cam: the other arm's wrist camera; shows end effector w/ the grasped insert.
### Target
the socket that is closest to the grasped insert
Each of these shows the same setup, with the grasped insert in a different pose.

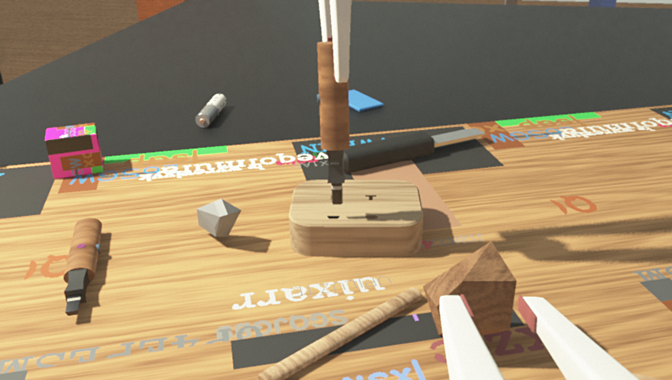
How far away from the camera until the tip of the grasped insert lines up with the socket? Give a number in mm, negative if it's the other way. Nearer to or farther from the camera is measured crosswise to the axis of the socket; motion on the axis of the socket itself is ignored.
0.2
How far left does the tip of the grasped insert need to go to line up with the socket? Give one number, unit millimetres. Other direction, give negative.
1.8
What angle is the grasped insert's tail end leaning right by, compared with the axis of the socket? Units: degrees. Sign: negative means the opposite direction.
-1
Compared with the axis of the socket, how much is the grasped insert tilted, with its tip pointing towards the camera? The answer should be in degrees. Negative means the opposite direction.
8
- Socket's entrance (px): (333, 217)

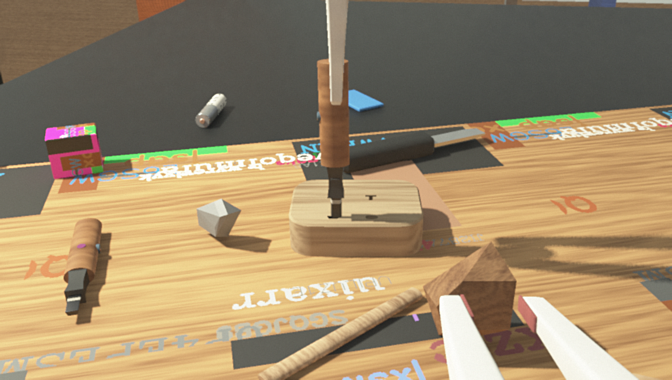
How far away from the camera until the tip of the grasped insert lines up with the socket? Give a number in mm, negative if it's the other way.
0.0
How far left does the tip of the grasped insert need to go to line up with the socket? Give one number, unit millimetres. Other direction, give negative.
1.4
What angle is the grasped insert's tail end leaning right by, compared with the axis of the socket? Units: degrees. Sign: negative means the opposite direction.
0
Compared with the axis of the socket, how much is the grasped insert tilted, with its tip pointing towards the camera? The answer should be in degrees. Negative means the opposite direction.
2
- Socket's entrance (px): (333, 217)

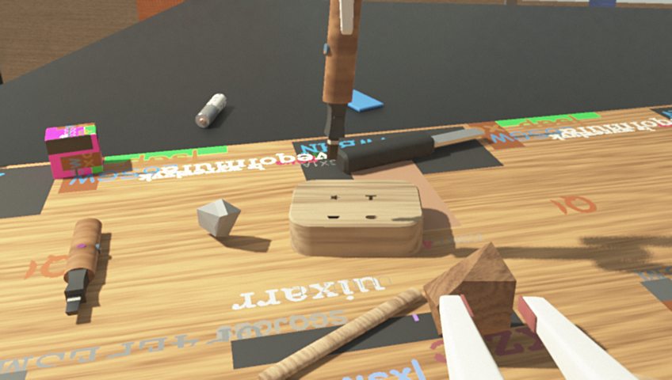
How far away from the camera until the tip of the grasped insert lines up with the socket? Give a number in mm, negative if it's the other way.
0.0
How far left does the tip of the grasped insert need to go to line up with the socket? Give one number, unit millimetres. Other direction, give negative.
0.1
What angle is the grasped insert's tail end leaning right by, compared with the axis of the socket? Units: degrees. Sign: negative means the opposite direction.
6
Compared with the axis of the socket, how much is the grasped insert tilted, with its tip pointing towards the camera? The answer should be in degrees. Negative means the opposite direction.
3
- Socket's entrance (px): (333, 217)

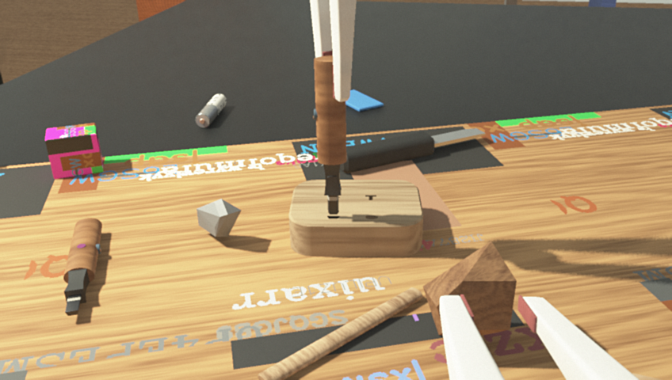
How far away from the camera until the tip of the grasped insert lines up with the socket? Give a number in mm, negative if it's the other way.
0.0
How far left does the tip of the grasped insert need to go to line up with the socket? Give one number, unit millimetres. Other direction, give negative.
0.0
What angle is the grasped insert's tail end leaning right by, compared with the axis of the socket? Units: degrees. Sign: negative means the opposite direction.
0
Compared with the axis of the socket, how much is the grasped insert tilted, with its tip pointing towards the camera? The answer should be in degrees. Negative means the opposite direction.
0
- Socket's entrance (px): (333, 217)

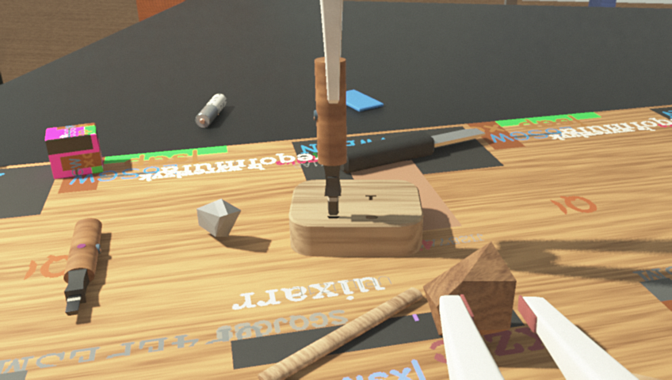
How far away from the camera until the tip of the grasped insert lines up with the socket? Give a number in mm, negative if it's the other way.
0.0
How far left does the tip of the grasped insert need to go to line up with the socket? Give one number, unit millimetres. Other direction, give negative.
0.0
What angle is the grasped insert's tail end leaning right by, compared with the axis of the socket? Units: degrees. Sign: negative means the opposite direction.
0
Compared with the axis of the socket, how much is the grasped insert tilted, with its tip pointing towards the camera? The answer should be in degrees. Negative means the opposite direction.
0
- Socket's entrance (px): (333, 217)
